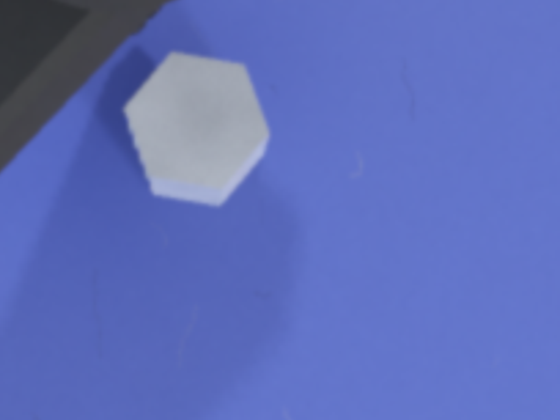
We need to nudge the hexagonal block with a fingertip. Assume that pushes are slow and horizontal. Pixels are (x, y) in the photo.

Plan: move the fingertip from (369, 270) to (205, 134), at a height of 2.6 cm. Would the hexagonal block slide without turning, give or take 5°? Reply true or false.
true
